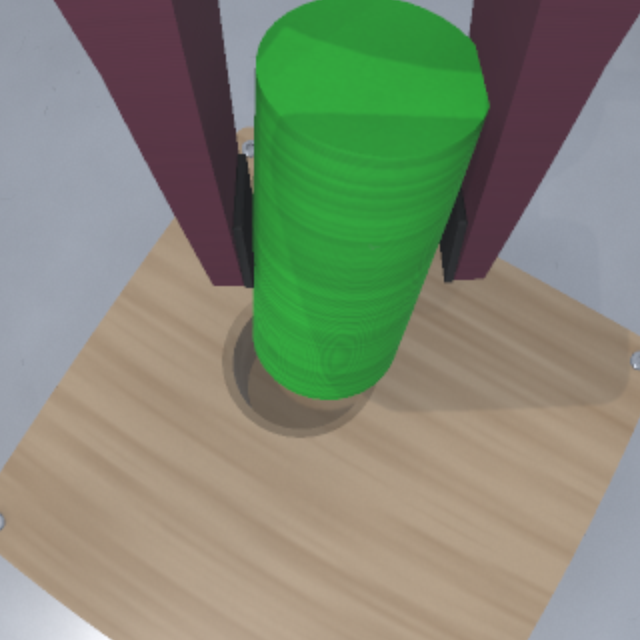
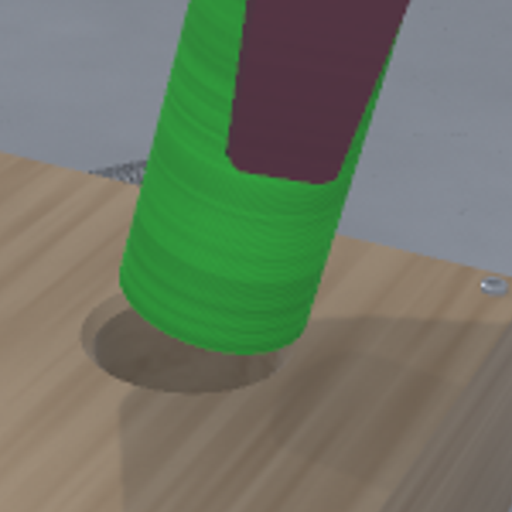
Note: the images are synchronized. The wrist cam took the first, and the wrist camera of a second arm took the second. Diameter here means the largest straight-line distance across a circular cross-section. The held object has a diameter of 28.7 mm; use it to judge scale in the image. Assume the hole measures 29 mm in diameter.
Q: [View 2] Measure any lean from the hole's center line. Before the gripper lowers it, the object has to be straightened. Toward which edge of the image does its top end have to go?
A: Left

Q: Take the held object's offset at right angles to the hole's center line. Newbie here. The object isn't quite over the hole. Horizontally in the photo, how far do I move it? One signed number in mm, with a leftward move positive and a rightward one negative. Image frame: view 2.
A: +3.6 mm

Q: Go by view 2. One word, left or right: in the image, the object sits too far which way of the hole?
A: right

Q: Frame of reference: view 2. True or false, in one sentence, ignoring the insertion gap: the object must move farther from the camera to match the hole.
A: True, it must move farther from the camera.

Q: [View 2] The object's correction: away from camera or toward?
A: Away from the camera.

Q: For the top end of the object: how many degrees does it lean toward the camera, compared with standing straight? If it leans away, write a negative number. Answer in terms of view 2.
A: +5°

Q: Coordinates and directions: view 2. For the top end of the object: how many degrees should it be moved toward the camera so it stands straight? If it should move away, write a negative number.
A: -5°
